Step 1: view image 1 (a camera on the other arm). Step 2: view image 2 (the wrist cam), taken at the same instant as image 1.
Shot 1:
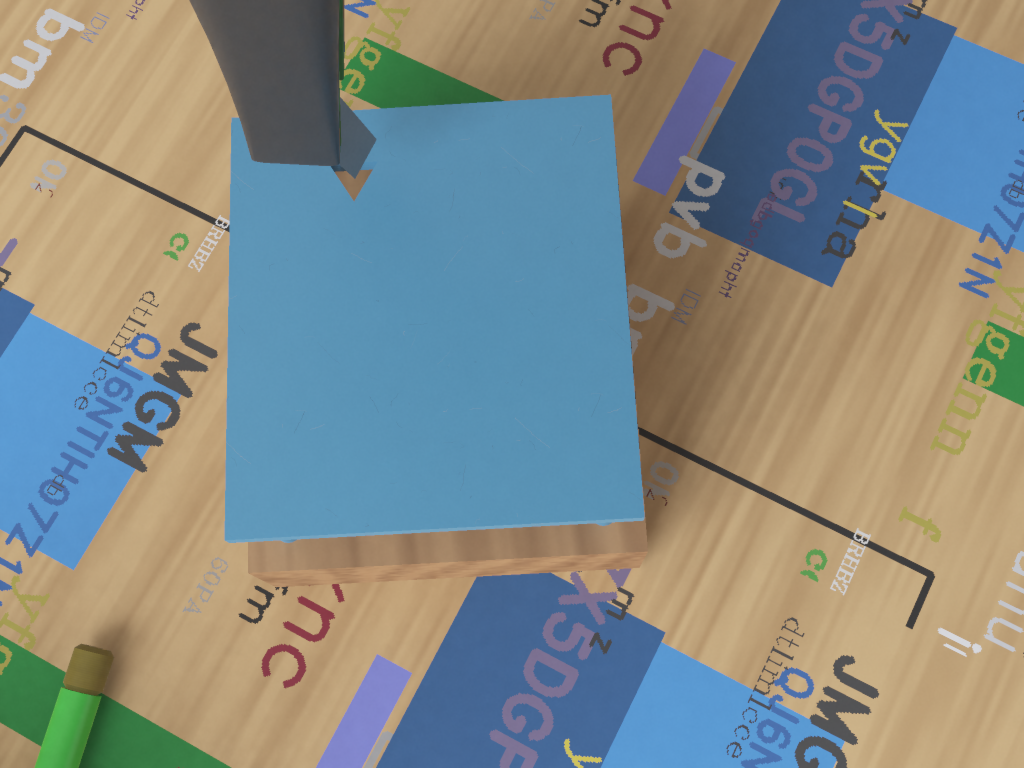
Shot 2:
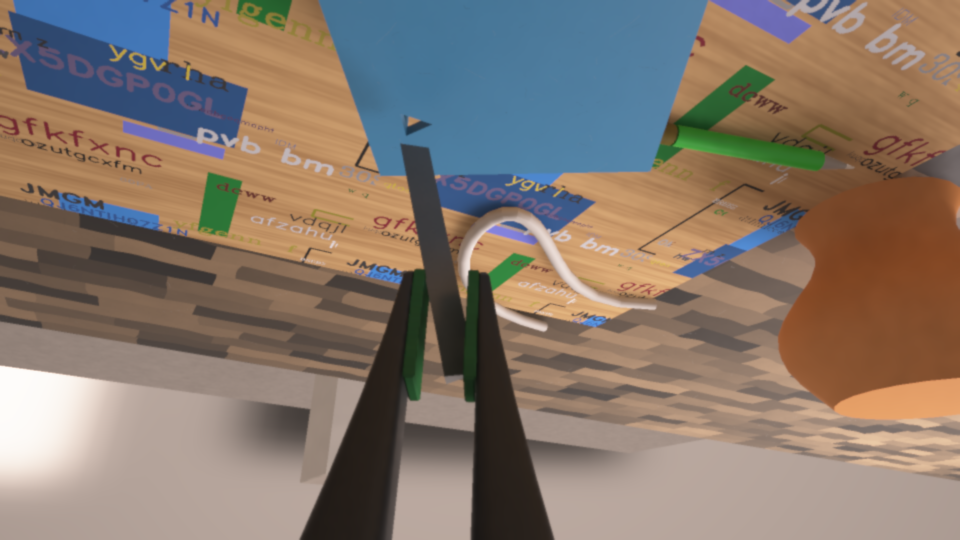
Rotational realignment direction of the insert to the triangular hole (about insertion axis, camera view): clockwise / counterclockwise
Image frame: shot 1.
counterclockwise
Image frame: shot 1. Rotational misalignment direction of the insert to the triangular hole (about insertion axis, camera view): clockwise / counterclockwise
clockwise
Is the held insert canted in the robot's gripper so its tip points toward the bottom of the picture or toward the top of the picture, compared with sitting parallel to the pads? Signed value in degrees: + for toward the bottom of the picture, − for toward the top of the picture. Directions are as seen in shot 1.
-13
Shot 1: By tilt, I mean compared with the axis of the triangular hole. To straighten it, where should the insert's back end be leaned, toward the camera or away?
It should be leaned away from the camera.
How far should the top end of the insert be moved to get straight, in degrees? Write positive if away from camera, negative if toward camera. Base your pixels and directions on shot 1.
+11°
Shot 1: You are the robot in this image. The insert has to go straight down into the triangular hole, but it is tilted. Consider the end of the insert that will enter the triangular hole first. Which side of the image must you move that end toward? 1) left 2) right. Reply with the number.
1
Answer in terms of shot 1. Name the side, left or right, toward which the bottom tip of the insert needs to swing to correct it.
left
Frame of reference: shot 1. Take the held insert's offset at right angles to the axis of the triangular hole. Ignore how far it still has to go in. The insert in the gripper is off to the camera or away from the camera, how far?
To the camera, 1.0 mm.
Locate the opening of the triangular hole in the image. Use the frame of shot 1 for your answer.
(353, 175)
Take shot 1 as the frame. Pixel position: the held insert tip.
(354, 153)
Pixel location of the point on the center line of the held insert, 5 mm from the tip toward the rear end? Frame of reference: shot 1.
(347, 146)
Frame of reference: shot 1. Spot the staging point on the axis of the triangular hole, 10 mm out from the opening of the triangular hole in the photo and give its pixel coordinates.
(344, 150)
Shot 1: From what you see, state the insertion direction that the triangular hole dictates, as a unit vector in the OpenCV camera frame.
[0.03, 0.27, 0.96]
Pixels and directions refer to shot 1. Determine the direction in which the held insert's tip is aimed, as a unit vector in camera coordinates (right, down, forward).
[0.10, 0.05, 0.99]
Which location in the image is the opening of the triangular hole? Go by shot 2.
(412, 124)
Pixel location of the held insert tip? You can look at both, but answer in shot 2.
(411, 150)
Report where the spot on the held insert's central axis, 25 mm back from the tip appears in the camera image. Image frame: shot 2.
(428, 239)
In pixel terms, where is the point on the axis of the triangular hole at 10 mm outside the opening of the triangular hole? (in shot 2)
(410, 156)
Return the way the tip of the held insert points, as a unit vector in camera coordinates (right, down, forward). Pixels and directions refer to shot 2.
[-0.21, -0.91, 0.37]
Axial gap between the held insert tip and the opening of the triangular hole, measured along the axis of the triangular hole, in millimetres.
9.6 mm
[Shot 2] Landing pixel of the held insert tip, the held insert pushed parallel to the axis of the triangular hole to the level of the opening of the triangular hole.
(413, 120)
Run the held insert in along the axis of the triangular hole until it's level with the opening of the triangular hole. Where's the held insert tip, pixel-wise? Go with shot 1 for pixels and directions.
(363, 177)
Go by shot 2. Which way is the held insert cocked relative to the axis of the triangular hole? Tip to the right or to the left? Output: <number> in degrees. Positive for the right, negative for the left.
-13
